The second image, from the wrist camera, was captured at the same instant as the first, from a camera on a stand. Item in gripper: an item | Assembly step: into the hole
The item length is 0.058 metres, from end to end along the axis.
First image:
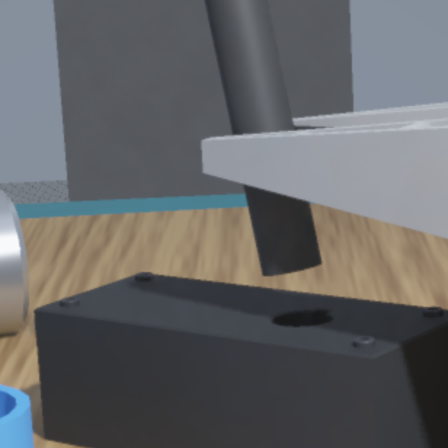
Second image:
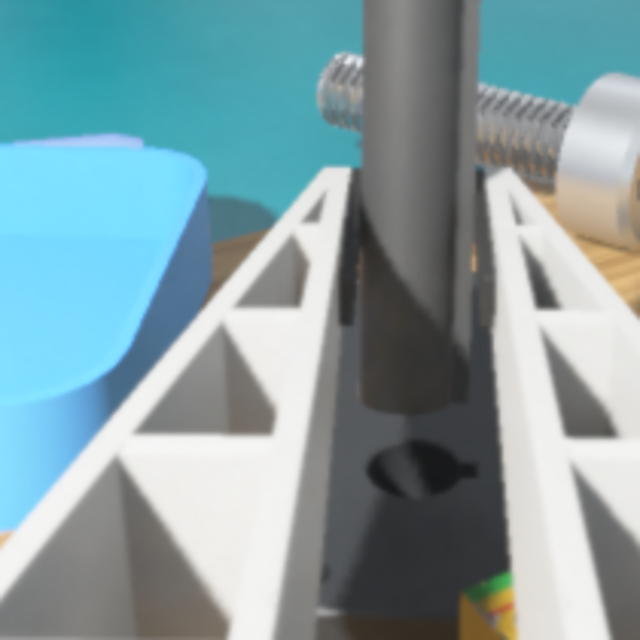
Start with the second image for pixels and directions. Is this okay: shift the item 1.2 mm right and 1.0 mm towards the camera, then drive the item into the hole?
Not yet. Swing the item's rear end 11.4° towards the camera, pivoting on its tip. Roll it 2.4° clockwise, as seen from its rear end. Then make that move, and push it straight in.
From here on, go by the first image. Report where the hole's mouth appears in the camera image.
(302, 318)
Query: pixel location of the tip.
(292, 269)
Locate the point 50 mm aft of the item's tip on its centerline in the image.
(239, 18)
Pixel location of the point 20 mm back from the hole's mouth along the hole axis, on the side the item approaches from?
(297, 220)
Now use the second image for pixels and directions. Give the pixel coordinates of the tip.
(405, 397)
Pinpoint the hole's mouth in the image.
(414, 467)
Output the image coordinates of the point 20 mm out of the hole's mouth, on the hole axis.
(415, 335)
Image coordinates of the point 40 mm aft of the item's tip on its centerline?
(411, 89)
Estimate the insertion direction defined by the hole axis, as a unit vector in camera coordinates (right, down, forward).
[0.00, 0.91, 0.42]
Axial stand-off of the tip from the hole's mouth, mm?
10.2 mm
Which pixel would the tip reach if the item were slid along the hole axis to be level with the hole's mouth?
(405, 462)
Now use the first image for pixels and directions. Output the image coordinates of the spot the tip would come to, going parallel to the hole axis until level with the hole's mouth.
(294, 319)
